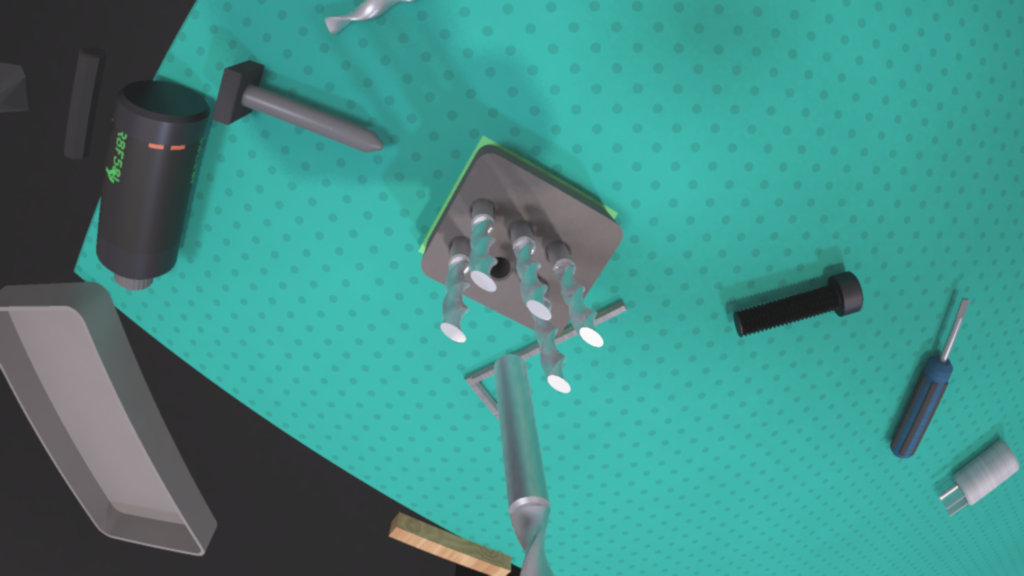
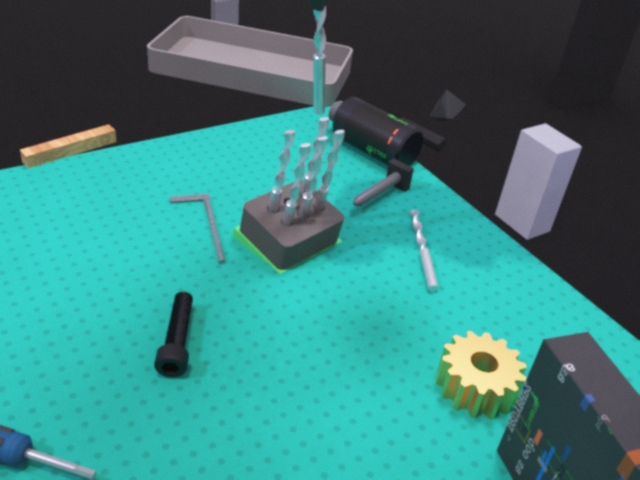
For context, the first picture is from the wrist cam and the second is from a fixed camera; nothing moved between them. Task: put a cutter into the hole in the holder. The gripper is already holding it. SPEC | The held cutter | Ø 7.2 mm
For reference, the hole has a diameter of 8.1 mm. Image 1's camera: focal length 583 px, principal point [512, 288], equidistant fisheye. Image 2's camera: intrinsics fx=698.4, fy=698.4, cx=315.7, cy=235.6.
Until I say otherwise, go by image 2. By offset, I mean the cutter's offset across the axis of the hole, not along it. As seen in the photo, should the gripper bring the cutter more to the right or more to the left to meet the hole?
It should bring it more to the left.

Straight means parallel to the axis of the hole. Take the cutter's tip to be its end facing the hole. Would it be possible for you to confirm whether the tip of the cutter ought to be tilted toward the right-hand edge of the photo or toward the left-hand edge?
It ought to be tilted toward the left-hand edge.

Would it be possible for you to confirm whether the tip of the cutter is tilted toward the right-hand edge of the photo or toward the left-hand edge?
It is tilted toward the right-hand edge.

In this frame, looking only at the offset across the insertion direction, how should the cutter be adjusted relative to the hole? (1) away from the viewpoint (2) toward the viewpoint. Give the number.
1
